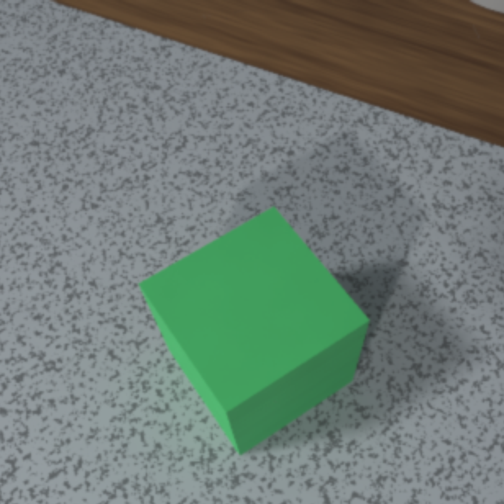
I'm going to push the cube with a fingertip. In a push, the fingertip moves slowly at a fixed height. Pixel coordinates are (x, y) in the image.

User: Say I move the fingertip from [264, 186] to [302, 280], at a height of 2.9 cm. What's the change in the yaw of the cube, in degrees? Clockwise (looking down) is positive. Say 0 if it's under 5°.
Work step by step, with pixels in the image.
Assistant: In the image, it goes mostly down.
The center of mass is at [256, 337]. Projected to the push's height, it's at [255, 328].
The push's line passes right of the center of mass.
Pushing down, right of the center of mass, turns it clockwise.
Answer: 23
